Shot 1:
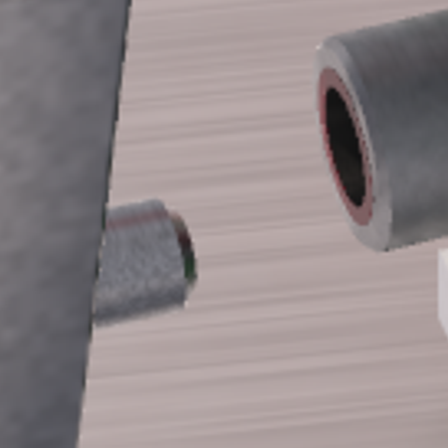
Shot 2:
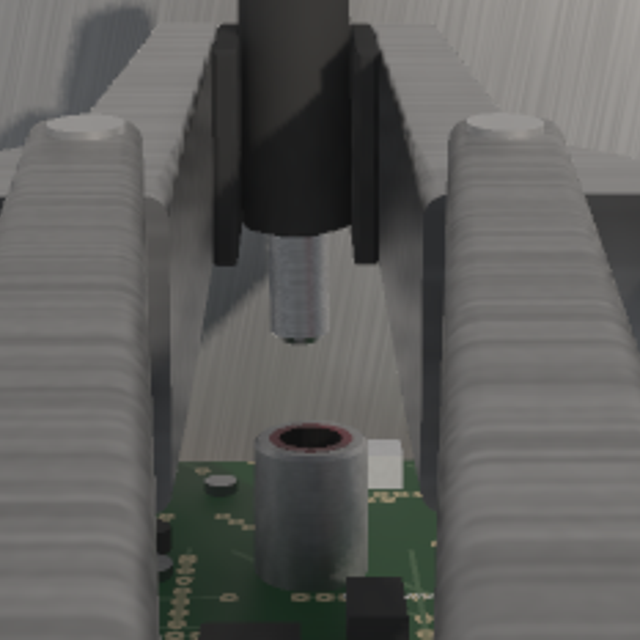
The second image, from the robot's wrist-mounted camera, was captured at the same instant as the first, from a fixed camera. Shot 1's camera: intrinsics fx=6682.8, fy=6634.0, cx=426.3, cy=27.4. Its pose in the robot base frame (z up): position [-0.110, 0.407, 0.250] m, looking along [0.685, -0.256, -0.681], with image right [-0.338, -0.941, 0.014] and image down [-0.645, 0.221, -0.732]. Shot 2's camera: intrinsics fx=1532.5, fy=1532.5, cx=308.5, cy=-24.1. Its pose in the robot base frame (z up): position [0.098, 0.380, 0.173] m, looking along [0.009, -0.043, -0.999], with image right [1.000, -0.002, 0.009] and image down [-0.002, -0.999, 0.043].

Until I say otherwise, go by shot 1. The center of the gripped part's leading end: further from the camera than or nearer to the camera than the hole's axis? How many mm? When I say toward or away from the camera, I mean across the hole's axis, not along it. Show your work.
Shot 1: tip at [183, 251], hole at [345, 146]
Shot 2: tip at [300, 338], hole at [311, 437]
Let g be the gap along the axis, d the offset away from shot 1's camera, and s the offset downward in shot 1
s ≈ 3.0 mm
In shot 1 it looks 8.4 mm out along the axis: 0.97 g + 0.24 d = 8.4
In shot 2 it looks -1.0 mm across the axis (right is positive): 0.69 d - 0.73 s = -1.0
Solving: g = 8.2 mm, d = 1.7 mm
Final answer: further, 1.7 mm
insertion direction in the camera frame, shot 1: [0.94, -0.22, 0.26]
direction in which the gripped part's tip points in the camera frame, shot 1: [0.93, -0.20, 0.29]
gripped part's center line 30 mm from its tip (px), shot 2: [293, 17]
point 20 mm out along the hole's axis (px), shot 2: [310, 220]
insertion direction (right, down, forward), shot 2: [0.00, 1.00, 0.04]
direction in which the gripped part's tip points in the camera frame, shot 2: [0.02, 1.00, 0.08]
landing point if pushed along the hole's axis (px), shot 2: [300, 425]
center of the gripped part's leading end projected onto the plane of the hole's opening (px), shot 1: [352, 210]

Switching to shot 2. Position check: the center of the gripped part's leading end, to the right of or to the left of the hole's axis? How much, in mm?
left, 1.0 mm

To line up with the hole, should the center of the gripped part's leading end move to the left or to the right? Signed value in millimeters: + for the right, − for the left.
1.0
